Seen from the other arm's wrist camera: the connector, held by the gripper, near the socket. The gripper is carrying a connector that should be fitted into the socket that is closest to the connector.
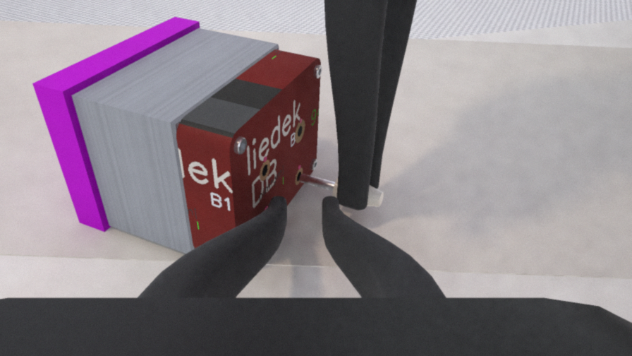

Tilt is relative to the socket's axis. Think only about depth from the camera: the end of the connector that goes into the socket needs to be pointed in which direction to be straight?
Toward the camera
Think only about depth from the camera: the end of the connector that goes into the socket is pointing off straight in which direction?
Away from the camera
